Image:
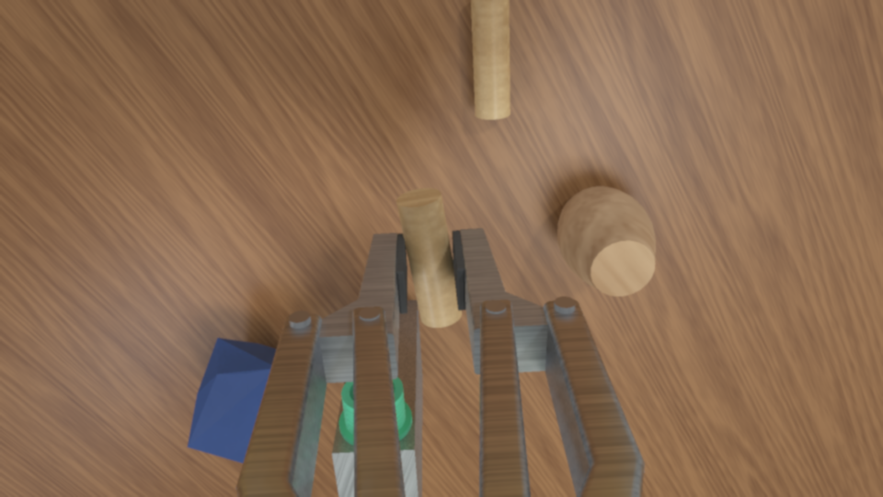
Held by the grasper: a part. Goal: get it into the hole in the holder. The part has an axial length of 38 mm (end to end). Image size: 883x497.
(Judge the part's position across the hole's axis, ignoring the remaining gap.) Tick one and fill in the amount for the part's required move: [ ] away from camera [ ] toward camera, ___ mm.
Toward camera, 1.4 mm
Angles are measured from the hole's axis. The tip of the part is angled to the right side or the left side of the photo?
It is angled to the right side.
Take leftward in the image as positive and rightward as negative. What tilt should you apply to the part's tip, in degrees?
7°
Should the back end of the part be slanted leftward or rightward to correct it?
It should be slanted rightward.
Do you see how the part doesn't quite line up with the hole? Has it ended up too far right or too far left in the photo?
It's ended up too far right.
